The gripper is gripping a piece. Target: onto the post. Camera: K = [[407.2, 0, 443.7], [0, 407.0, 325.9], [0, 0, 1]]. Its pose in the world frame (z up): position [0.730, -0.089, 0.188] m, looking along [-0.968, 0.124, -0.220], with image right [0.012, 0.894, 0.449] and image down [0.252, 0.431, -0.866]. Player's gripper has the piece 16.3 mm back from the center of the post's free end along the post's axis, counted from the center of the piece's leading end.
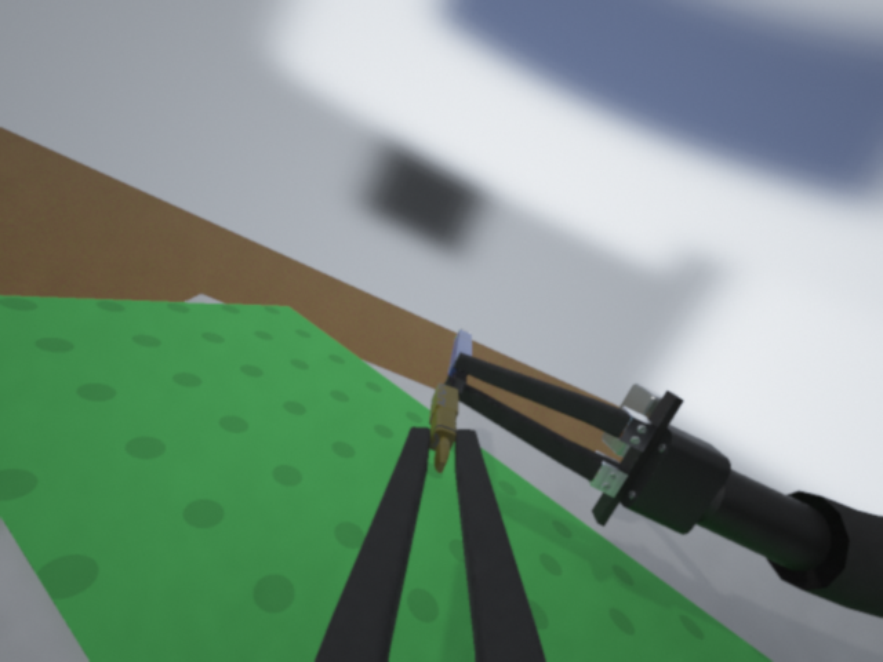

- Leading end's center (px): (444,395)
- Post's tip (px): (458,385)
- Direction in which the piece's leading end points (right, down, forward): [0.02, -0.28, 0.96]
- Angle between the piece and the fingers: 0.0°
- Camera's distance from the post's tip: 23.8 cm
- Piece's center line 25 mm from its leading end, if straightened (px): (441,413)
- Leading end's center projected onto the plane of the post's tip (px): (446,385)

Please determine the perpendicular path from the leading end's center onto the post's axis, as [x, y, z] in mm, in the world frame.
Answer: [0.5, 5.9, 3.3]

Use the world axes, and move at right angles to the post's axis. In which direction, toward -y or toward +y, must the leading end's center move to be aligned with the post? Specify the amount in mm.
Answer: 5.9 mm +y

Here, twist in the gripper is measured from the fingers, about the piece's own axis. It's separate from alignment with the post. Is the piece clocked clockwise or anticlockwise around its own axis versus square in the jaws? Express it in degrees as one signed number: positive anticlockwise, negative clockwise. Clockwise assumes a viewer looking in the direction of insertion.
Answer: -18.8

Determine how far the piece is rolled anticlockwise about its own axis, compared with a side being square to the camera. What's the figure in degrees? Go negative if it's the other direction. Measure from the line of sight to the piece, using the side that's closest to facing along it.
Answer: -18.8

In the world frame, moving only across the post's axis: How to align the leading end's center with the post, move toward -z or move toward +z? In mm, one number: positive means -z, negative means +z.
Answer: -3.3

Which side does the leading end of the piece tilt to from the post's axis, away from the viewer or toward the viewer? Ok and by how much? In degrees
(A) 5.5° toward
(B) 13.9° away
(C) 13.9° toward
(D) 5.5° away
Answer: A

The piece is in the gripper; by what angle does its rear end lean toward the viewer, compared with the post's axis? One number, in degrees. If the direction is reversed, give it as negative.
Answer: -5.5
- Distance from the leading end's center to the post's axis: 6.8 mm
